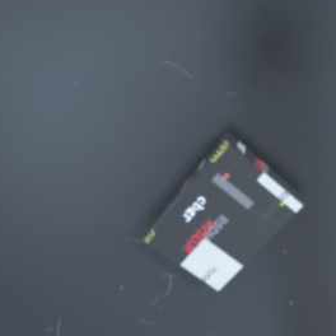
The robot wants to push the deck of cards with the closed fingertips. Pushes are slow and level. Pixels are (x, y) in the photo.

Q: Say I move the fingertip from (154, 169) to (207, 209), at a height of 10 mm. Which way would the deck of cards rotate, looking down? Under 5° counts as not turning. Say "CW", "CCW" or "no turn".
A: no turn
